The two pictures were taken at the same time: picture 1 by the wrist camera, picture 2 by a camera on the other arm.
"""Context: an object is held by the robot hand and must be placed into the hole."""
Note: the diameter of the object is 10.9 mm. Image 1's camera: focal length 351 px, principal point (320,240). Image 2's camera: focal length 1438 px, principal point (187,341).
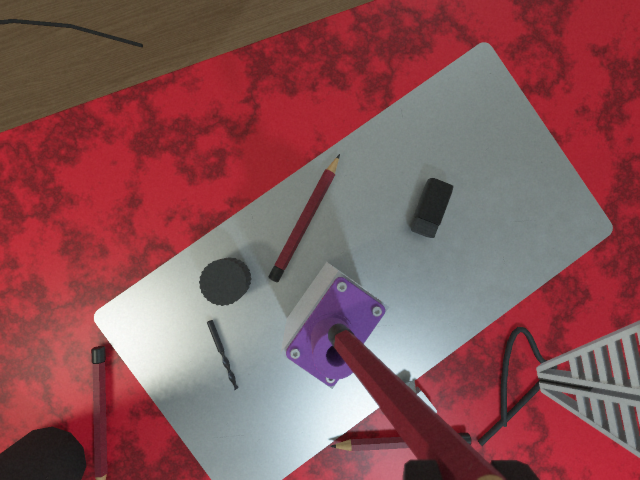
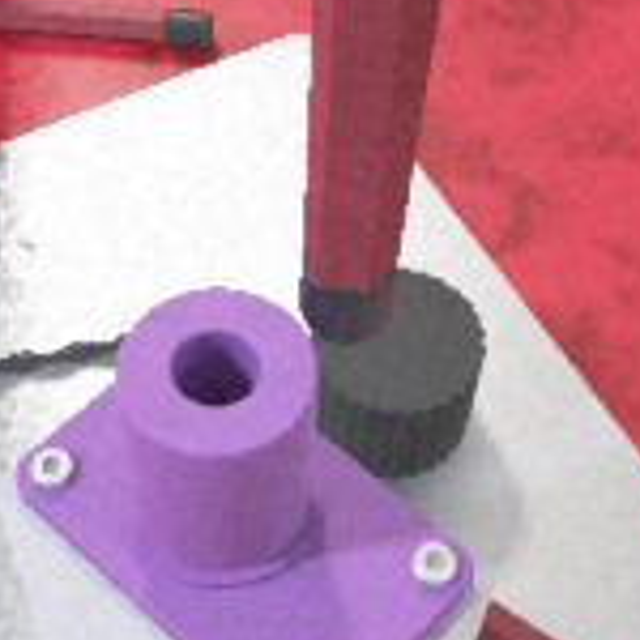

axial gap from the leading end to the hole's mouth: 15 mm
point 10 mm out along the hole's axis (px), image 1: (339,361)
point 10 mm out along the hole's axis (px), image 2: (215,323)
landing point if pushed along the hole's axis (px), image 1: (335,326)
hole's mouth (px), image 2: (216,367)
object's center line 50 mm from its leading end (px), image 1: (371,371)
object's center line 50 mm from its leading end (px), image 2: (371,40)

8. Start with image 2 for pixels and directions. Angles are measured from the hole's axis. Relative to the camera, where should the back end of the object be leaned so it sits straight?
Away from the camera

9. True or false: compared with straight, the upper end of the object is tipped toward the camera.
True
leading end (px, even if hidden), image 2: (344,307)
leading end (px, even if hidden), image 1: (338,334)
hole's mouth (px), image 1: (336,355)
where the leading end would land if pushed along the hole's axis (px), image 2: (337,375)
